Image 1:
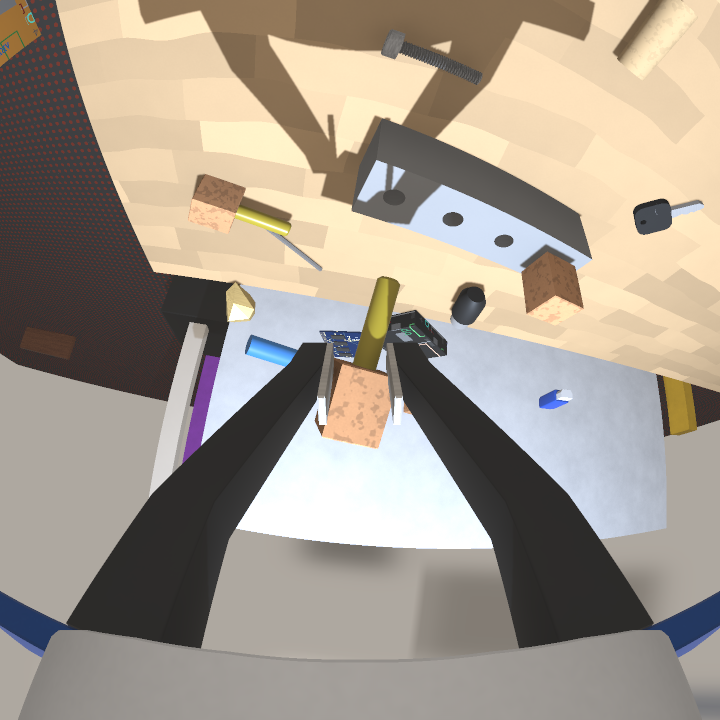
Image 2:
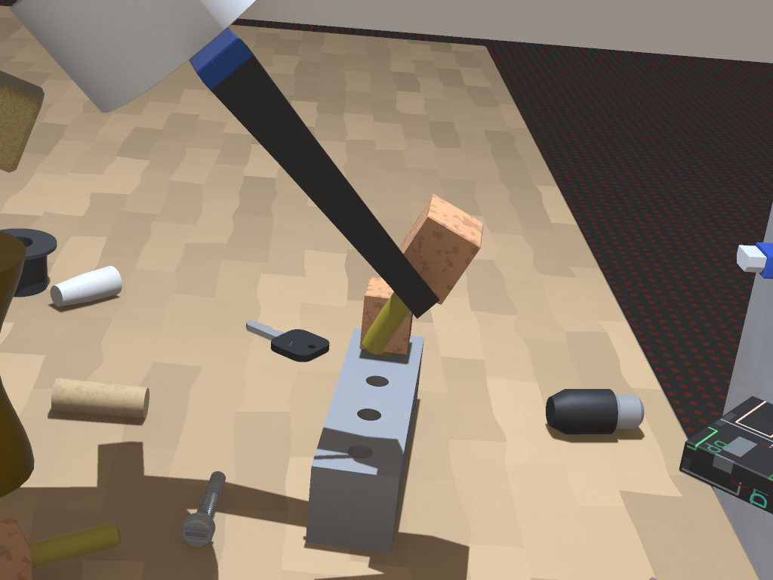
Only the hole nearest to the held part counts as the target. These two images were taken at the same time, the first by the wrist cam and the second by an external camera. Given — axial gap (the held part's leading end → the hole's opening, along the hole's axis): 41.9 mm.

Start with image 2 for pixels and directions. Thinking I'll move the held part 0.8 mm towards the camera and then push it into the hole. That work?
No. Swing the held part's rear end 24.8° left and 5.1° away from the camera, pivoting on its tip. Then make that move, and guide it straight in.
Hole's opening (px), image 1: (394, 197)
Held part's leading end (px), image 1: (389, 279)
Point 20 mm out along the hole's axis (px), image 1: (391, 232)
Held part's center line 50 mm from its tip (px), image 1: (350, 414)
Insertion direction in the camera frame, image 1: [0.11, -0.92, 0.37]
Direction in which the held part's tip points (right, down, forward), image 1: [0.28, -0.96, -0.03]
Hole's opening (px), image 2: (360, 452)
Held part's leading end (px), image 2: (370, 348)
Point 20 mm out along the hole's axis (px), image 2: (364, 403)
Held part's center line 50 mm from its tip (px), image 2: (444, 237)
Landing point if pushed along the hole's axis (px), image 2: (360, 450)
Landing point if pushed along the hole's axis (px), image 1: (395, 198)

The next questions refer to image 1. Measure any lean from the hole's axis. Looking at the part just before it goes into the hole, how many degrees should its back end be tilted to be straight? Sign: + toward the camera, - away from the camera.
+22.9°
